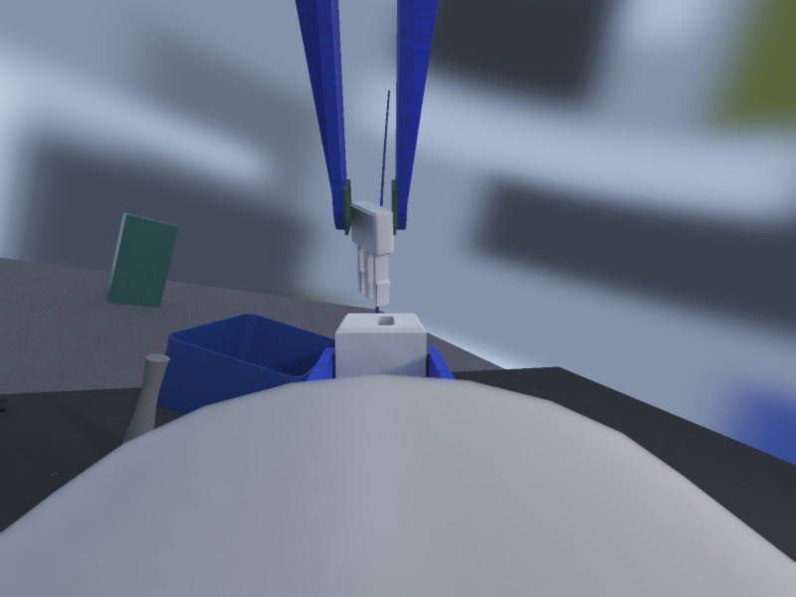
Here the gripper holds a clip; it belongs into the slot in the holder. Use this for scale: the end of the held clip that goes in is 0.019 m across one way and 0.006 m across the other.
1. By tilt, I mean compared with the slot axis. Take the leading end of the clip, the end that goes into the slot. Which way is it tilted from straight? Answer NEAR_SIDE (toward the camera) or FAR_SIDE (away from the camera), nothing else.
FAR_SIDE
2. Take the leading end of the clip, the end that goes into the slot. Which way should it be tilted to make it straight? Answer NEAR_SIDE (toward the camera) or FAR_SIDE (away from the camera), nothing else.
NEAR_SIDE
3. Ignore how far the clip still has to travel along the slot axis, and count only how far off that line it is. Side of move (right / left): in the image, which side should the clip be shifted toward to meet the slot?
Right
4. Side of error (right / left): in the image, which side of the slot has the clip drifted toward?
Left
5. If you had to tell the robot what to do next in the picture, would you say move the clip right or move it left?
I'd say move it right.
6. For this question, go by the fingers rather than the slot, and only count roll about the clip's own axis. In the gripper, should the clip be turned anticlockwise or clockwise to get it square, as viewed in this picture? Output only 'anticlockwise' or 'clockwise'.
clockwise
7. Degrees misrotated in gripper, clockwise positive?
-27°
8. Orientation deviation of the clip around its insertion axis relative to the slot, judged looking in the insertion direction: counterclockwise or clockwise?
counterclockwise
